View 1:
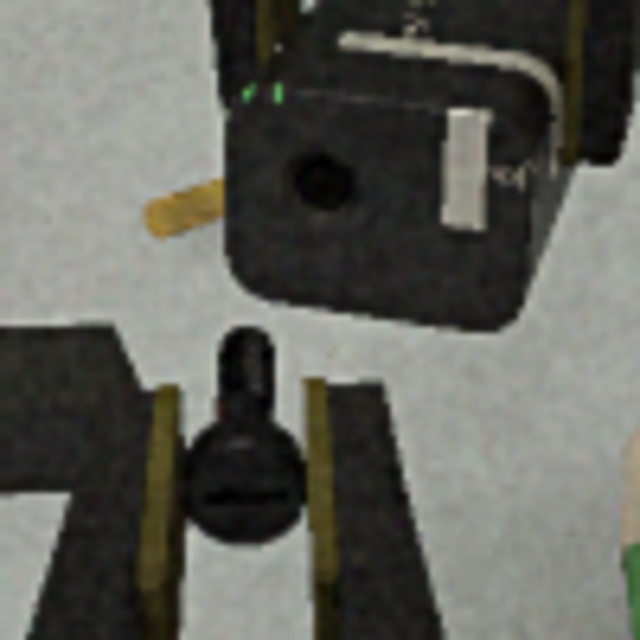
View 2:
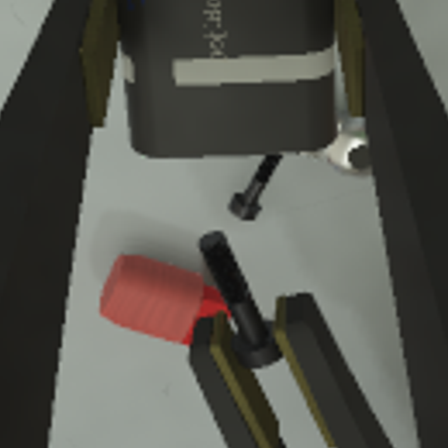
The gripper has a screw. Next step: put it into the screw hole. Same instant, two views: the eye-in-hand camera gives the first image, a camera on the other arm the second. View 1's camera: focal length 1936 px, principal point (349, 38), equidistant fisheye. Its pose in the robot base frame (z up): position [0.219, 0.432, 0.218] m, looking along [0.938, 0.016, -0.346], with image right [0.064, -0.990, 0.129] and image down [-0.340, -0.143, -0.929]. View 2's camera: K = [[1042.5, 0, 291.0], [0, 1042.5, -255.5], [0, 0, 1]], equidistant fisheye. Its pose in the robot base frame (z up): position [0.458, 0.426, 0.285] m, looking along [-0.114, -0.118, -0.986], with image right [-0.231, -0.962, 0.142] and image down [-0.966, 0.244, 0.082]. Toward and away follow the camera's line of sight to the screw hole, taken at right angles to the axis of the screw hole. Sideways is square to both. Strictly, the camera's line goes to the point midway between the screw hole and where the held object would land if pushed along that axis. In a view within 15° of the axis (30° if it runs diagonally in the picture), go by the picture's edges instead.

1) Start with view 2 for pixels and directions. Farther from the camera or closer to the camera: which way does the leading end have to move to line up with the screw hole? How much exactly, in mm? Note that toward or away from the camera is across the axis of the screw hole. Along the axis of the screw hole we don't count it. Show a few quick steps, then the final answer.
View 2: leading end at (210, 238), screw hole at (198, 126)
View 1: leading end at (246, 349), screw hole at (320, 188)
Let g be the gap along the axis, d the offset away from view 2's camera, and s the offset to the right in view 2
s ≈ 0.5 mm
In view 2 it looks 19.1 mm out along the axis: 0.88 g - 0.47 d = 19.1
In view 1 it looks 15.2 mm out along the axis: 0.5 g + 0.79 d - 0.36 s = 15.2
Solving: g = 24.0 mm, d = 4.3 mm
Final answer: Closer, 4.3 mm
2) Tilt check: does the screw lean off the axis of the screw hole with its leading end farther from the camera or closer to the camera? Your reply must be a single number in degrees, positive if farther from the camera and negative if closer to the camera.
6
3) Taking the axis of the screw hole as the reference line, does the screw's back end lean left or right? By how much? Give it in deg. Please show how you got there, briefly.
Leading end at (210, 238)
20 mm back along its center line: (252, 329)
If it were straight, that would be at (218, 328)
The difference has a component of 33.6 px right
At about 5.83 px/mm, that's 33.6 / 5.83 = 5.8 mm
Its back end leans asin(5.8 / 20) = 17° that way, so its leading end points left
Final answer: Right, 17°
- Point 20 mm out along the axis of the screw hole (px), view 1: (258, 283)
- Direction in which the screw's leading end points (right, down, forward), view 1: [-0.04, -0.28, 0.96]
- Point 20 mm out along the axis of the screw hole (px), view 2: (207, 233)
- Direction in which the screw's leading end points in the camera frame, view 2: [-0.33, -0.94, -0.05]
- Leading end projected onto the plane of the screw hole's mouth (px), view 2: (200, 112)
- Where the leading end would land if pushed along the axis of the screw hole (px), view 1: (321, 229)
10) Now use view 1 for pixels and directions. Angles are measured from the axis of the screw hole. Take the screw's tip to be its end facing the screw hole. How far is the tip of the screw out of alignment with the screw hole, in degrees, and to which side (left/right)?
13 degrees, left
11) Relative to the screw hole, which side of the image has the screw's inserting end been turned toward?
Left
